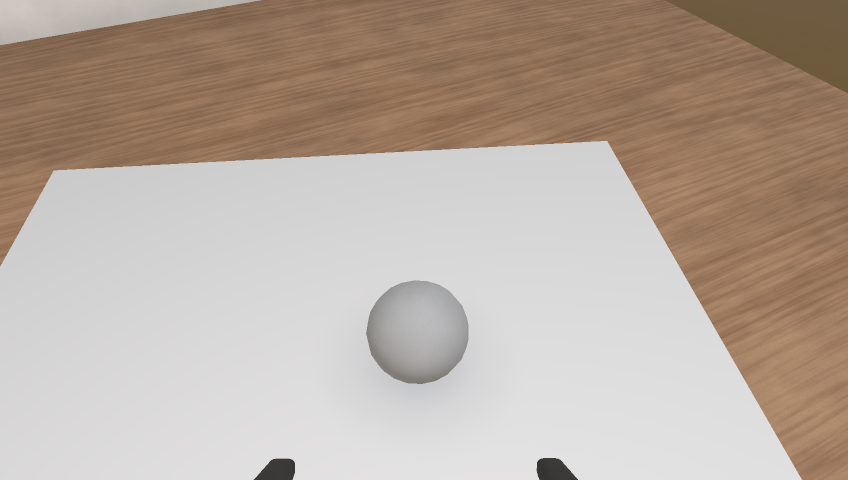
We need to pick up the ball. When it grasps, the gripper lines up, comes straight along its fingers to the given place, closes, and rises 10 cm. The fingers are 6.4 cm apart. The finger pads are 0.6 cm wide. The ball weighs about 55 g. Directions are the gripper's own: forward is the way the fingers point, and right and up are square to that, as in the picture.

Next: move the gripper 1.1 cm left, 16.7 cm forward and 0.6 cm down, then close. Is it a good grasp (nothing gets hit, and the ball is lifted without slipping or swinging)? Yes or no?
No
